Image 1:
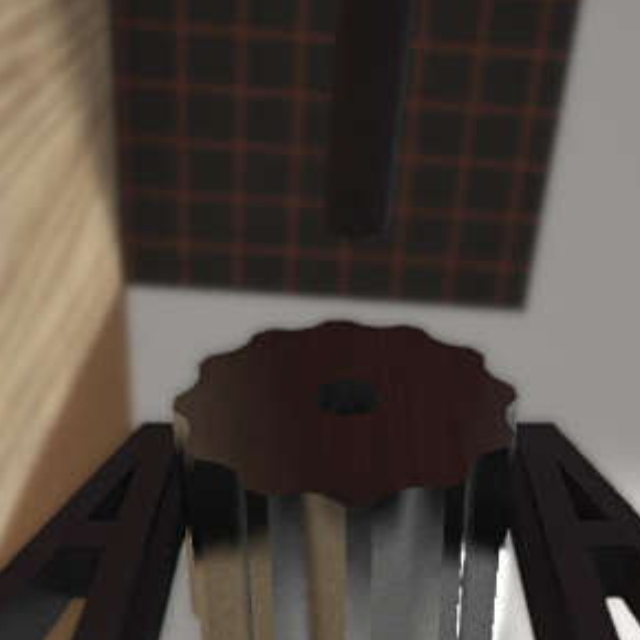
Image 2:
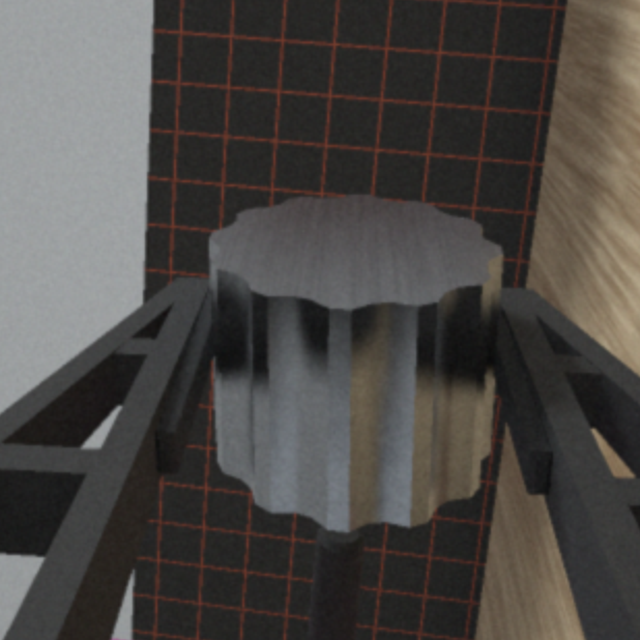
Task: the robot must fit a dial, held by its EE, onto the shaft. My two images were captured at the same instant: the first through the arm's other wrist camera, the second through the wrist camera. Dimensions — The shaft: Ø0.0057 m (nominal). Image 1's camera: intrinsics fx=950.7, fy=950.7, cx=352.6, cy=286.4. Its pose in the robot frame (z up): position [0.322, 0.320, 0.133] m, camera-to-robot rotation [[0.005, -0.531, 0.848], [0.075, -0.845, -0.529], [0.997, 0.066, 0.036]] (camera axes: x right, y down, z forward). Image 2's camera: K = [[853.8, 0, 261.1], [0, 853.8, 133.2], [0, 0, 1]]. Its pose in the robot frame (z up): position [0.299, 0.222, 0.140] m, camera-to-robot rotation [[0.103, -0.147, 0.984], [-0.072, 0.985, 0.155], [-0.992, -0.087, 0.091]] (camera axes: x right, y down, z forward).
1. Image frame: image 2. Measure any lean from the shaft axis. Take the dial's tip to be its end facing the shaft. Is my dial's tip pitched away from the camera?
Yes.
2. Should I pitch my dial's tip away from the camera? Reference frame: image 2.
No.
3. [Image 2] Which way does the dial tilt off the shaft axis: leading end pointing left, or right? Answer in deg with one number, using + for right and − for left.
4
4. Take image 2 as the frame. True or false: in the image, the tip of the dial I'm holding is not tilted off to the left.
True
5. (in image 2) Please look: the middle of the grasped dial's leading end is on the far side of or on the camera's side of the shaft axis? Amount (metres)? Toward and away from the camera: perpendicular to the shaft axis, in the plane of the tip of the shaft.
Camera's side, 0.0041 m
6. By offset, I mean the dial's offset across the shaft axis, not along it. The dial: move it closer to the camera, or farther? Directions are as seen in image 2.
Farther
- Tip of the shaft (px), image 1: [356, 228]
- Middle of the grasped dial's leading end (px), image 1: [346, 396]
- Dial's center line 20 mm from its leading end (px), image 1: [347, 576]
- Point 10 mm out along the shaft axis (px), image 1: [347, 328]
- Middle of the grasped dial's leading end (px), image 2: [349, 435]
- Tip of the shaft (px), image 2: [341, 532]
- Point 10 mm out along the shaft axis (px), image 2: [348, 452]
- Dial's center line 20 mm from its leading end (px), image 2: [352, 267]
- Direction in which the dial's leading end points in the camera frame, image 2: [0.02, 0.96, 0.26]
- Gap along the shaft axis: 0.0143 m
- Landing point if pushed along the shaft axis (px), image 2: [338, 554]
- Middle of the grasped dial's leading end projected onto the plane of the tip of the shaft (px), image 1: [359, 253]
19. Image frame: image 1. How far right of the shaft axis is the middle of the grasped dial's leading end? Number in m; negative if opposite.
0.0004
